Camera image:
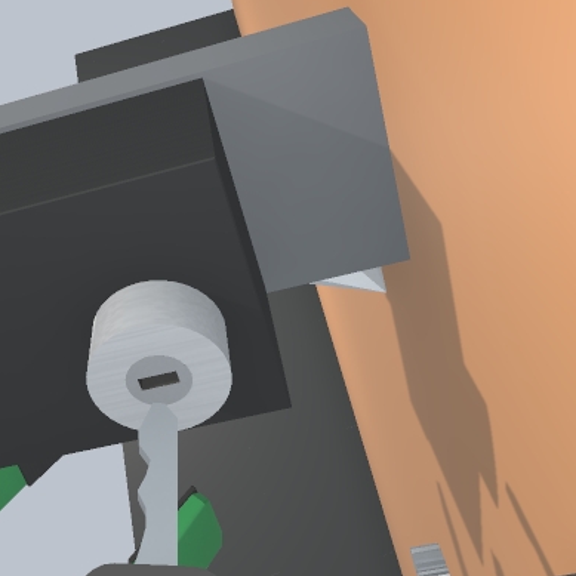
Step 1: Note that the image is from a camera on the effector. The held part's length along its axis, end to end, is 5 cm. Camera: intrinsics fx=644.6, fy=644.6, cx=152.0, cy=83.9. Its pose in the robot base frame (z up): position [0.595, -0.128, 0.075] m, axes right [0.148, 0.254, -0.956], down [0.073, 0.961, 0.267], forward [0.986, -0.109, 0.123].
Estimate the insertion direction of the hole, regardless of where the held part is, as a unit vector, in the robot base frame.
[0.88, -0.47, 0.00]

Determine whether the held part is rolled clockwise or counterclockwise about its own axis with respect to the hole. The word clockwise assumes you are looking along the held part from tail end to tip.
Clockwise

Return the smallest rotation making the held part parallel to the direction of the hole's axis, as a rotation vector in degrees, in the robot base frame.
[-1, -2, 2]

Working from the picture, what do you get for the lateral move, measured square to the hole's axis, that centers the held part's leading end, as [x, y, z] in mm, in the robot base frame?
[0.0, 0.0, 0.0]

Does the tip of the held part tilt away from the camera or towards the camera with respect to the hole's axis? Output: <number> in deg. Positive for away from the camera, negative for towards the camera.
-3

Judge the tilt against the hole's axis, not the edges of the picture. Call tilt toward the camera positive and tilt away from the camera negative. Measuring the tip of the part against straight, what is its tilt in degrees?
+3°

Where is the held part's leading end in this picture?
(158, 407)

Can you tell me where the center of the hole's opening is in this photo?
(158, 380)

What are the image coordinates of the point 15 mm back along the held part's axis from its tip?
(156, 487)

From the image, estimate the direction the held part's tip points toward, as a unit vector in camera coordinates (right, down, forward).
[0.03, -0.43, 0.90]

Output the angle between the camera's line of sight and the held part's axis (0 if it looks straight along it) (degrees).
52

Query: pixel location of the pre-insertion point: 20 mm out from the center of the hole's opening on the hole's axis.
(158, 478)

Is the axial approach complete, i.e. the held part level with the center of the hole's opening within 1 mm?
No

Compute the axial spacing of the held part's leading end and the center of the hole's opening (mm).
6.1

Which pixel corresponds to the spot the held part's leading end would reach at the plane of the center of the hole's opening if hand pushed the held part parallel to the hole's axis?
(158, 380)
